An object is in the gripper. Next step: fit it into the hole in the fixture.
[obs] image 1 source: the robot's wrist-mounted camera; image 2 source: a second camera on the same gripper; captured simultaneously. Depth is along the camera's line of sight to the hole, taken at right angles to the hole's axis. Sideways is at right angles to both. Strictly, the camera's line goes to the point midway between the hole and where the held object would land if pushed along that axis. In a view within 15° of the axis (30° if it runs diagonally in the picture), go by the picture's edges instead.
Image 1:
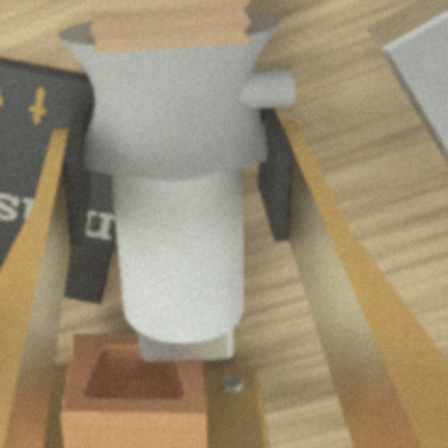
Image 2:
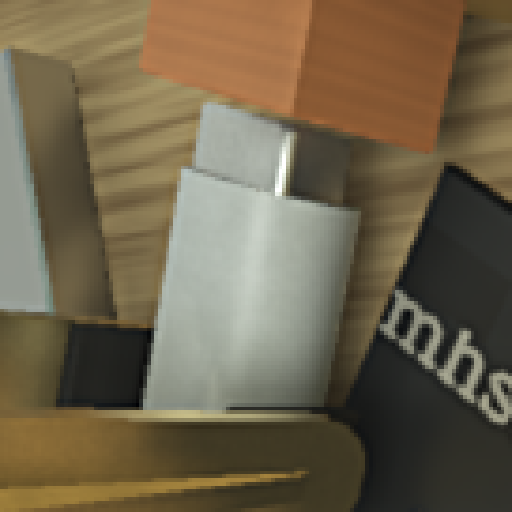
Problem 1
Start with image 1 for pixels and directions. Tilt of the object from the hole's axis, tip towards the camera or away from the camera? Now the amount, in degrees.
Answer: 0 deg

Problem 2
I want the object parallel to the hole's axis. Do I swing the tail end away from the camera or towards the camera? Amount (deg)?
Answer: 0 deg

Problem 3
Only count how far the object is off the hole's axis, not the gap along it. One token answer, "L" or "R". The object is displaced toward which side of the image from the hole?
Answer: R

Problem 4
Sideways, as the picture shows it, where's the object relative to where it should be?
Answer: Too far right

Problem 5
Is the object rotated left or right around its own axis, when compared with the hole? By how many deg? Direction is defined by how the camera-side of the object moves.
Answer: 2 deg right

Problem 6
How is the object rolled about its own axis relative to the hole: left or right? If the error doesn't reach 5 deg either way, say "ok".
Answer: ok

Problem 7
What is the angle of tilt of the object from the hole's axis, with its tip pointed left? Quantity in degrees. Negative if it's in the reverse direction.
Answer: -1

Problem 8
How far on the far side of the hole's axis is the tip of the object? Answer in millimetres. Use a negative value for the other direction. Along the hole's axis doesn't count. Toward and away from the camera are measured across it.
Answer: 6

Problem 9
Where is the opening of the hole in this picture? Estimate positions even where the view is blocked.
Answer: (135, 370)

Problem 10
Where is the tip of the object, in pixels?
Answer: (185, 338)

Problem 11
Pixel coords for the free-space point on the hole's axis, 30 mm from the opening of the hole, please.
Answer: (125, 223)

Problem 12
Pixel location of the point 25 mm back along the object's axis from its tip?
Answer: (178, 219)

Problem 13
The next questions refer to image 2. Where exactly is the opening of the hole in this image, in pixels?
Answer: (289, 114)

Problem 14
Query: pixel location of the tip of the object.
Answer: (285, 122)

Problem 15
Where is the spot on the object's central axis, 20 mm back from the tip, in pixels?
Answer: (254, 296)

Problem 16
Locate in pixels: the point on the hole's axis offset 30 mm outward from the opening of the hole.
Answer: (235, 391)

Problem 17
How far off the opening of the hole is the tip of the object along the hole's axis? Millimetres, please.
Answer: 1 mm

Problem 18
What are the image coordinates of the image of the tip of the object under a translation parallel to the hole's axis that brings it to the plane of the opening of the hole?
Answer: (287, 112)

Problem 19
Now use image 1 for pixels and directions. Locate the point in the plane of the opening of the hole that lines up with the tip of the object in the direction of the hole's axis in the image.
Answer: (185, 342)

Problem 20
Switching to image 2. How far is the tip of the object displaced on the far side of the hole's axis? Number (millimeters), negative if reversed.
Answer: 11

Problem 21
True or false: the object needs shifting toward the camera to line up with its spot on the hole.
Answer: True
